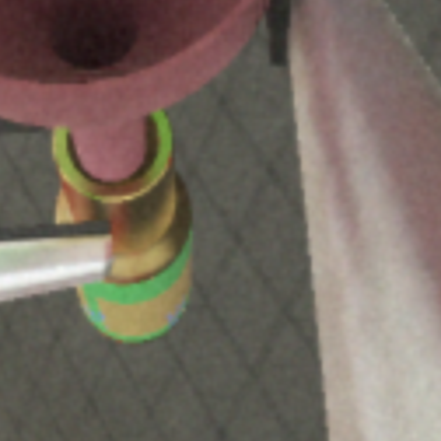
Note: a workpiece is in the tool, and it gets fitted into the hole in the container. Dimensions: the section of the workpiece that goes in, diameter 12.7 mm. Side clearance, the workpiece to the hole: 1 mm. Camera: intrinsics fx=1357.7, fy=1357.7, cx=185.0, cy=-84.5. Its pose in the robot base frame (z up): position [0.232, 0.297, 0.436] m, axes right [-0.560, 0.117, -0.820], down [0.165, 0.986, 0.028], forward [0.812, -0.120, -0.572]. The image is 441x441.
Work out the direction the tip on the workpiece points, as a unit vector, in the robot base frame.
[0.80, 0.34, -0.50]

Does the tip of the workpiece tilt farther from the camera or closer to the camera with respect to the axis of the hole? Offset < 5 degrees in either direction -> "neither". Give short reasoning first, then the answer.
Tip at (111, 147)
50 mm back along its center line: (91, 18)
If it were straight, that would be at (91, 18)
The difference has a component of 0.1 px farther from the camera
At about 7.91 px/mm, that's 0.1 / 7.91 = 0.0 mm
Its rear end leans asin(0.0 / 50) = 0° that way
Answer: neither

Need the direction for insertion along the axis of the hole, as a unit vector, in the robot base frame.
[0.80, 0.34, -0.50]

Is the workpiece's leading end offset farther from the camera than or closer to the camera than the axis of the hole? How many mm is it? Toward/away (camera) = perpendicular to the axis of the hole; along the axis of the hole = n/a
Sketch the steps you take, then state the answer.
Tip at (111, 147), hole at (113, 140)
Gap along the axis ≈ 9.1 mm
Pushed straight in, it lands at (114, 165)
Its miss has a component of 24.4 px closer to the camera
Scale that way ≈ 6.19 px/mm
Offset = 24.4 / 6.19 = 3.9 mm
Answer: 3.9 mm closer

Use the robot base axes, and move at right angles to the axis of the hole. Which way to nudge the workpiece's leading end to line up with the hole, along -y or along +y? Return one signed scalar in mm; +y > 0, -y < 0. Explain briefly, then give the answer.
Move right ≈ 0.4 mm, along [-0.51, -0.04, -0.86]
Move farther from the camera ≈ 3.9 mm, along [0.31, -0.94, -0.14]
y: 0.4 × -0.04 + 3.9 × -0.94 = -3.7 mm
Answer: -3.7

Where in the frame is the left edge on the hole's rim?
(66, 148)

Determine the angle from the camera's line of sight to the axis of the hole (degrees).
18

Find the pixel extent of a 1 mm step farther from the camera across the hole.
6.1

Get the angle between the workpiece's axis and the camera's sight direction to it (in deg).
18

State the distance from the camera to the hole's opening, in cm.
21.6 cm

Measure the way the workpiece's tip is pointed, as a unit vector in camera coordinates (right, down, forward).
[0.00, 0.45, 0.89]

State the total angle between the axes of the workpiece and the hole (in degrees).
0

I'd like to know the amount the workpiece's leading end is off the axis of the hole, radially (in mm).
4.0
